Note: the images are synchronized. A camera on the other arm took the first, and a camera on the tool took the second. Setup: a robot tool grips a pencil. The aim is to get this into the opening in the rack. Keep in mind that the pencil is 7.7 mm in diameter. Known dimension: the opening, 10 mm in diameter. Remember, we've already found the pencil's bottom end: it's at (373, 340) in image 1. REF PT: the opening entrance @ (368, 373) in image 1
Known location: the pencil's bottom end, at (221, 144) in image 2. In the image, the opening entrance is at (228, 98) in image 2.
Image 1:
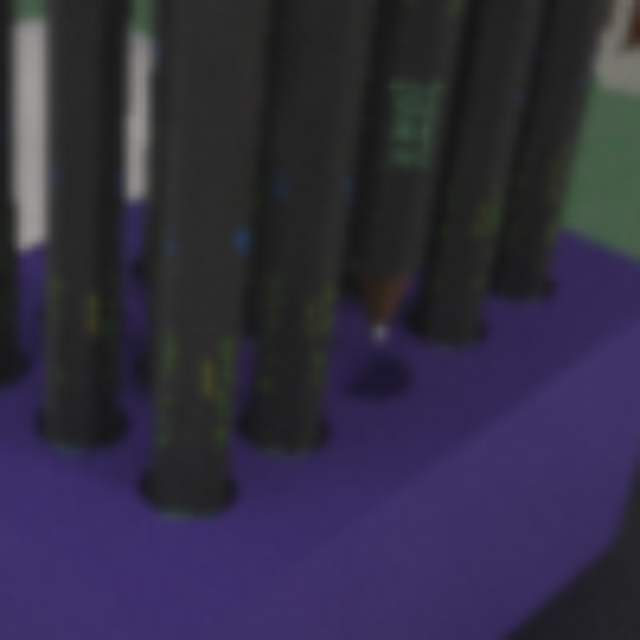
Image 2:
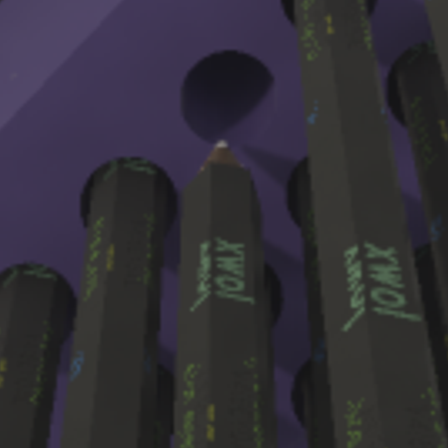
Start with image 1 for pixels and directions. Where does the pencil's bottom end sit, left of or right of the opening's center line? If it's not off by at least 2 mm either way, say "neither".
neither
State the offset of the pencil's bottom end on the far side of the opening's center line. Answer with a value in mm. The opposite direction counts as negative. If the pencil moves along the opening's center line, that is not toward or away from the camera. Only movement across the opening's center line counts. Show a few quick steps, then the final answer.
Image 1: leading end at (373, 340), opening at (368, 373)
Image 2: leading end at (221, 144), opening at (228, 98)
Let g be the gap along the axis, d the offset away from image 1's camera, and s the offset to the right in image 1
s ≈ 0.0 mm
In image 1 it looks 3.7 mm out along the axis: 0.84 g + 0.55 d = 3.7
In image 2 it looks 4.2 mm out along the axis: 0.44 g + 0.88 d - 0.18 s = 4.2
Solving: g = 1.9 mm, d = 3.8 mm
Answer: 3.8
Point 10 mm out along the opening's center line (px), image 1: (380, 296)
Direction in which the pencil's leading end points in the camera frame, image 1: [-0.08, 0.78, 0.63]
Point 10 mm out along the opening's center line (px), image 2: (229, 148)
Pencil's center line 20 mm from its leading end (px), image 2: (222, 257)
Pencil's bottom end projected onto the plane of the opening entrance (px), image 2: (221, 135)
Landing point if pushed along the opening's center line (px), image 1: (371, 354)
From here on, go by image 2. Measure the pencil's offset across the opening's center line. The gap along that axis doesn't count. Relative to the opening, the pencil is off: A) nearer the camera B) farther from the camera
B
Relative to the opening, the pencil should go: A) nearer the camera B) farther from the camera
A
